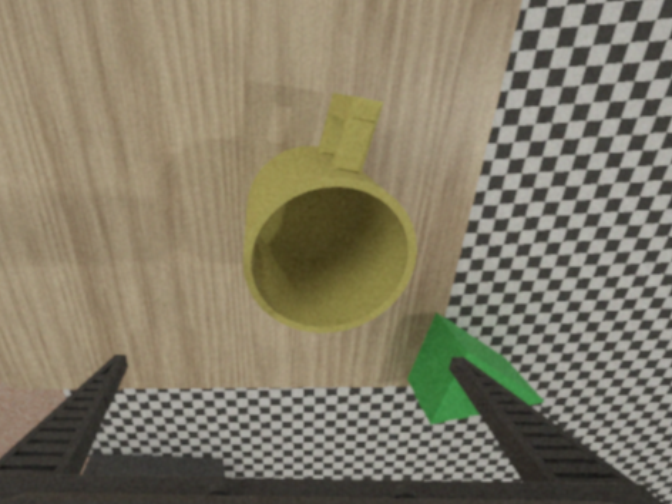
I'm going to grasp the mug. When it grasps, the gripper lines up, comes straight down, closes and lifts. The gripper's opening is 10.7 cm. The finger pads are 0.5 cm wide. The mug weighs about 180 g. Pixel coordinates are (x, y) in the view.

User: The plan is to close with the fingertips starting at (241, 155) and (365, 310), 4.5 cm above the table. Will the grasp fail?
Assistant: No.
